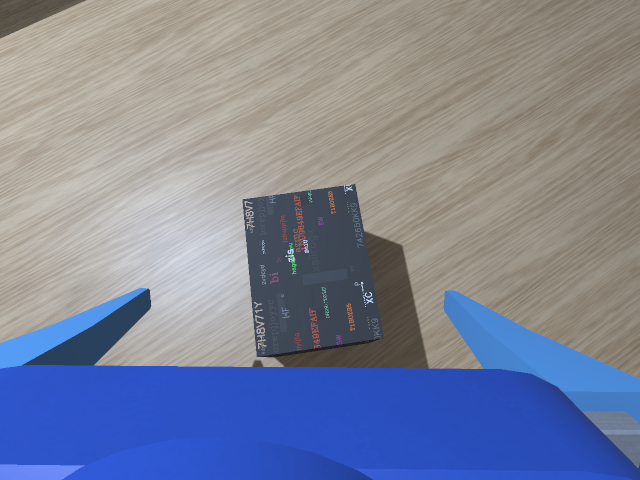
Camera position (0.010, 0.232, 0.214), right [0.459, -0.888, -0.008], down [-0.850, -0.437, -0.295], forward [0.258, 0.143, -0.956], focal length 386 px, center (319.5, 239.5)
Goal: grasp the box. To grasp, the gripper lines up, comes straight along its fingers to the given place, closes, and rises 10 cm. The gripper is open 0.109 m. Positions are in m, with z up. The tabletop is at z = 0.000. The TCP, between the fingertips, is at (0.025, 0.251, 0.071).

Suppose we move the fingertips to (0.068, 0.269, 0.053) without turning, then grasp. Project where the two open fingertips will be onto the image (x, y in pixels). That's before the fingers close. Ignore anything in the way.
(189, 199) and (429, 200)

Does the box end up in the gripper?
Yes.

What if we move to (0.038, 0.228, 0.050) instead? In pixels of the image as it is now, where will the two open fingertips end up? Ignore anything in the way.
(234, 300) and (490, 301)

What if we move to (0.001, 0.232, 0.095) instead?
(122, 387) and (499, 391)

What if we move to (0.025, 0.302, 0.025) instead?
(106, 265) and (321, 266)

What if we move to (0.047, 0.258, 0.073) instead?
(166, 235) and (449, 236)
